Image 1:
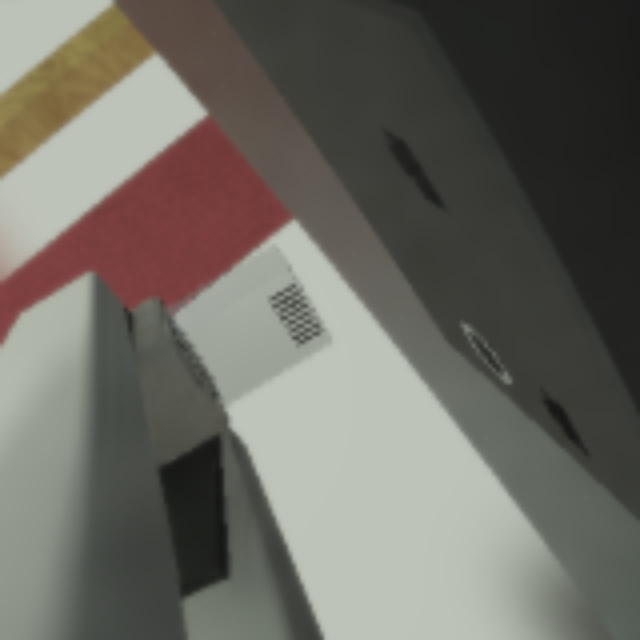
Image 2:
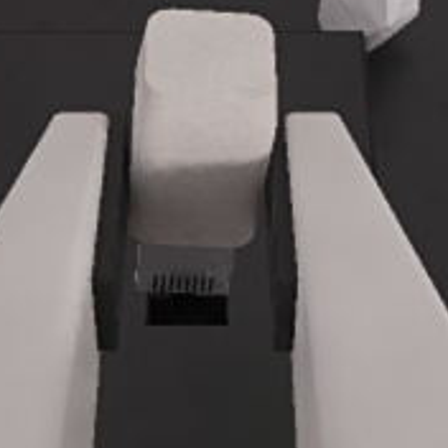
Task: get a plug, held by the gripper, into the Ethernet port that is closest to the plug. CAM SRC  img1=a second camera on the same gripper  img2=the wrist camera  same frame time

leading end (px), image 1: (305, 292)
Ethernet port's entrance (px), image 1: (415, 170)
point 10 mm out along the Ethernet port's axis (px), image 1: (351, 221)
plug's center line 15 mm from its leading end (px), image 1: (194, 359)
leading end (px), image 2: (181, 272)
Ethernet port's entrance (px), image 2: (187, 304)
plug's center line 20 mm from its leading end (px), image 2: (194, 174)
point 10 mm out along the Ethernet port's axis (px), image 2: (186, 271)
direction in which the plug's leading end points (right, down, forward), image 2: [-0.09, 0.63, 0.77]
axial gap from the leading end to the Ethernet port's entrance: 20 mm
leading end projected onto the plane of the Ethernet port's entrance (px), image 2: (184, 338)
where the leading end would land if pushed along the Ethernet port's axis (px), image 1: (437, 186)

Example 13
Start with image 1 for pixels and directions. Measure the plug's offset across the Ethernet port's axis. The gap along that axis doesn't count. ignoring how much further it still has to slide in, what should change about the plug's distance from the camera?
make it farther

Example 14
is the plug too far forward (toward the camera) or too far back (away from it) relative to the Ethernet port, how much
too far forward, 5 mm

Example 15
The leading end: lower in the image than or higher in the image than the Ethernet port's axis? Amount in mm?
3 mm lower

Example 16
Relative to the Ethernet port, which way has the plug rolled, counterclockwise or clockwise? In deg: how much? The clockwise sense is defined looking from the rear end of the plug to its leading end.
0°

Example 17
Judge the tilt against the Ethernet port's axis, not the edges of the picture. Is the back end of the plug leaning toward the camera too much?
No

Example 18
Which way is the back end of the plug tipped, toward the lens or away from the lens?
Away from the lens
